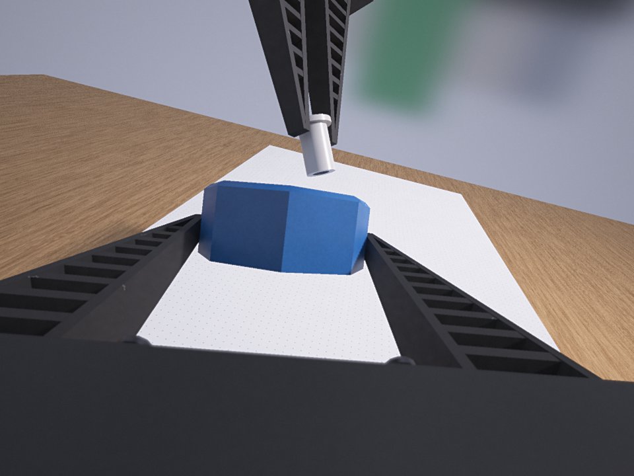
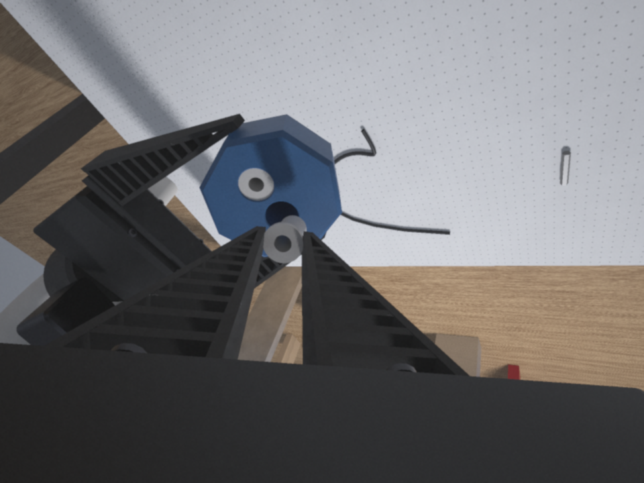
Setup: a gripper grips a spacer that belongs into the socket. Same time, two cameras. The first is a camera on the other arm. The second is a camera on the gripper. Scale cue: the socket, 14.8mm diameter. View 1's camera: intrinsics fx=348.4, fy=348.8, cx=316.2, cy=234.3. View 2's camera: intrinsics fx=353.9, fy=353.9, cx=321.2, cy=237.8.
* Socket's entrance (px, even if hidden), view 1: [310, 195]
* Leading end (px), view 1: [321, 173]
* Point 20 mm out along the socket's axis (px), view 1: [316, 142]
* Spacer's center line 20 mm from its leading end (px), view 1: [311, 122]
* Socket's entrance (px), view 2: [281, 216]
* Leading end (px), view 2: [293, 228]
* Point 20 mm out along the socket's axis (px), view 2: [277, 242]
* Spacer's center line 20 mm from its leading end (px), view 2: [282, 243]
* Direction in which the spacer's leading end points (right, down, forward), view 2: [0.11, -0.30, 0.95]
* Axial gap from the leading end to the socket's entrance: 0.0095 m
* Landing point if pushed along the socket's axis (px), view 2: [294, 217]
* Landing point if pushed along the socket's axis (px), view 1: [318, 197]

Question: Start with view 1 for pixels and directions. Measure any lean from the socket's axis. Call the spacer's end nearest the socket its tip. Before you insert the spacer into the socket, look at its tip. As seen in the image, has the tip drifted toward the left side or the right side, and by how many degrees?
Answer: The right side, 17 degrees

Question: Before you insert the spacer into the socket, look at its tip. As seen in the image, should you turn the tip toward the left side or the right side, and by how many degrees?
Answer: The left side, 17 degrees

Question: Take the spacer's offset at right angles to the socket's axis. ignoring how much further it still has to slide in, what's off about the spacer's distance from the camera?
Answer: it's too far

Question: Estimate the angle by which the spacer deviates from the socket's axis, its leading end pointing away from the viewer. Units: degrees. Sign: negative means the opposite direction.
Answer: -1
